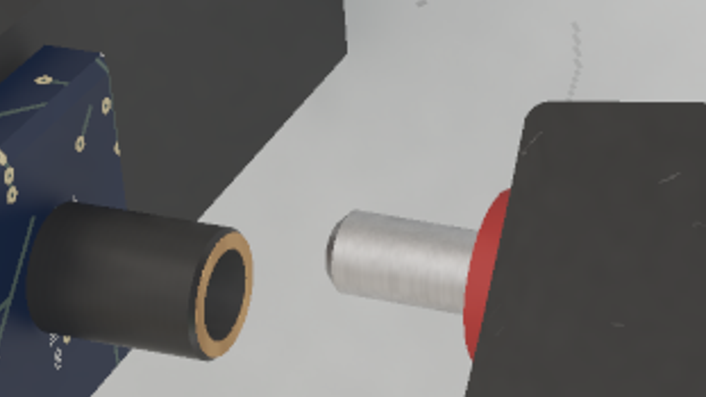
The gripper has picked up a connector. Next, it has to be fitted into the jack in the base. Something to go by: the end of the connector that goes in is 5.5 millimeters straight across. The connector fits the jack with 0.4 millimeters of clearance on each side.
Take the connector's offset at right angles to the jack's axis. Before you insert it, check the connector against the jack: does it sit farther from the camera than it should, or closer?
Closer
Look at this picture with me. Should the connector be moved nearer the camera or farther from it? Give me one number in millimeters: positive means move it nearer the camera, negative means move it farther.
-1 mm
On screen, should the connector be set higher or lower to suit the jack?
lower
